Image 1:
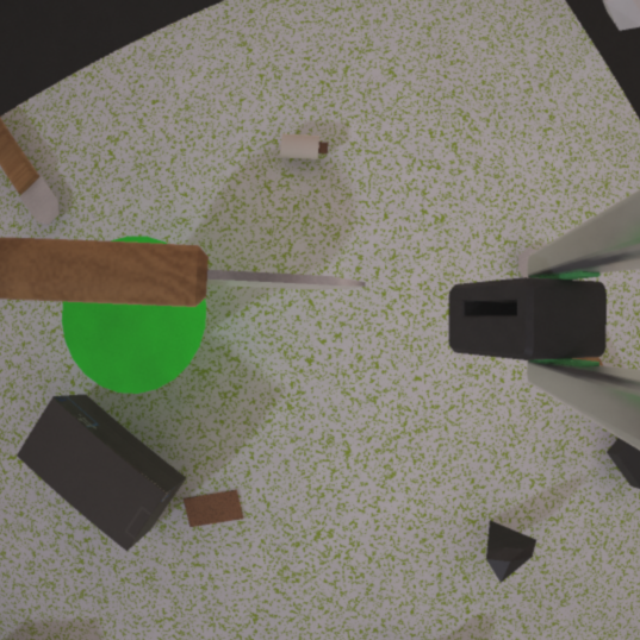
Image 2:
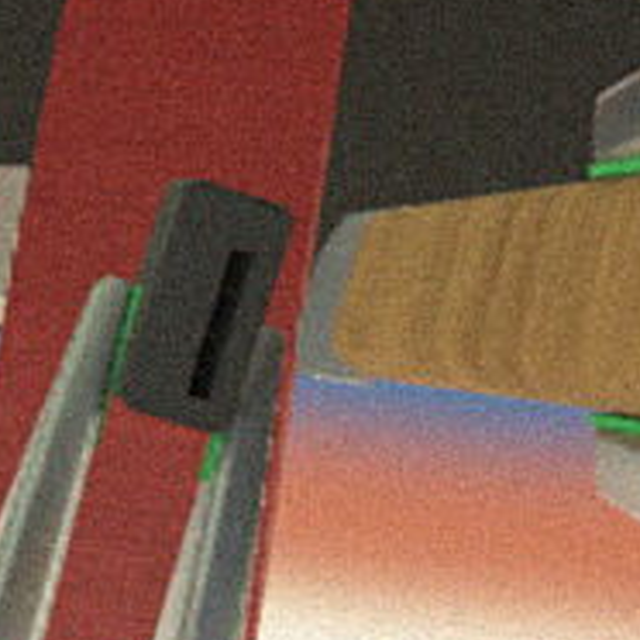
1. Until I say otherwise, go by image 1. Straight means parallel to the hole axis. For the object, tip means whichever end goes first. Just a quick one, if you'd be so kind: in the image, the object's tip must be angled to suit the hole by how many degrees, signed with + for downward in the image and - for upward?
-2°
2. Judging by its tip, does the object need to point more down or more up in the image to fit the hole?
up
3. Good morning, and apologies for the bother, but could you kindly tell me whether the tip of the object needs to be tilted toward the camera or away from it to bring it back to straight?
Away
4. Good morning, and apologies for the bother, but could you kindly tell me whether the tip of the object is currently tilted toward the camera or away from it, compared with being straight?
Toward
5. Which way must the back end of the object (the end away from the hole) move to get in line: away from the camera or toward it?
Toward it
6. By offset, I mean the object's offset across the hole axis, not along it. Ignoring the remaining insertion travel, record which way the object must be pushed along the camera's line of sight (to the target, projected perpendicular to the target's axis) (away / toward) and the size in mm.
Toward, 8 mm
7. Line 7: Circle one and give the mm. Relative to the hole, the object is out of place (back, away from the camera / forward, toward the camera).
Back, away from the camera, 8 mm
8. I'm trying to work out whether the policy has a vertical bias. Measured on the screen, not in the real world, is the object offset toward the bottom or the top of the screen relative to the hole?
Top
